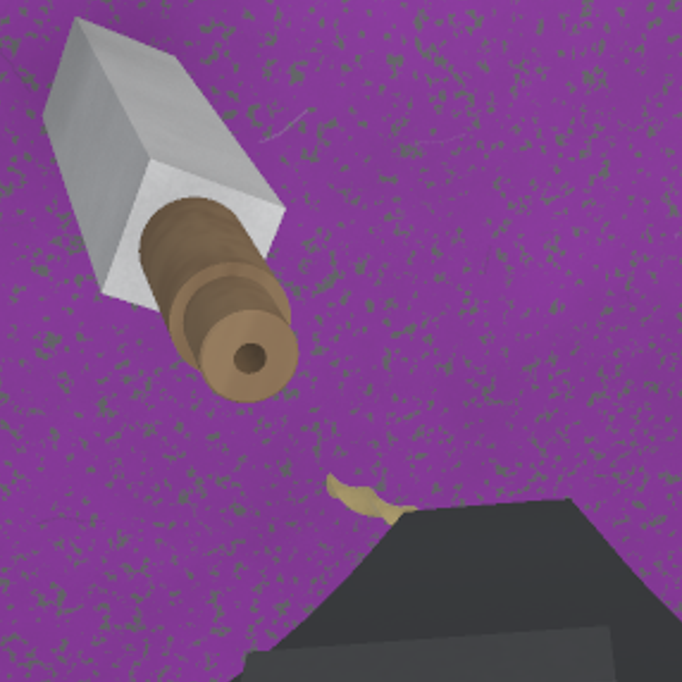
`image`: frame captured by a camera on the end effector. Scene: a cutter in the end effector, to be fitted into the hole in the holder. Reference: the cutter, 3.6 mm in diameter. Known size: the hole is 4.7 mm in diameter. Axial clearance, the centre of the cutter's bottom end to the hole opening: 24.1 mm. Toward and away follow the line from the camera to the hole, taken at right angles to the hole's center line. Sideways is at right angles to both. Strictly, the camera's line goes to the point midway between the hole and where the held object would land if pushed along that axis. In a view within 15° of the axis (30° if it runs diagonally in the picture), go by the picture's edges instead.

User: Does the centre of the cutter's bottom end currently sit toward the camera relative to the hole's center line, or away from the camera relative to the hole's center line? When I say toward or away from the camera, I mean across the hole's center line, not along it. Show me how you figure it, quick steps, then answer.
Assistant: Leading end at [331, 485], hole at [250, 358]
Gap along the axis ≈ 24.1 mm
Pushed straight in, it lands at [290, 408]
Its miss has a component of 62.9 px away from the camera
Scale that way ≈ 6.37 px/mm
Offset = 62.9 / 6.37 = 9.9 mm
Answer: away
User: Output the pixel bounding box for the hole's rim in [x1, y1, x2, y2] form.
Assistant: [233, 343, 266, 373]
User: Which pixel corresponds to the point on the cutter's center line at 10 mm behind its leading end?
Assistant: [379, 506]
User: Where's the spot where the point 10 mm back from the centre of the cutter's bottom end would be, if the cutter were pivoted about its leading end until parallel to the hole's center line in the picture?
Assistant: [351, 522]
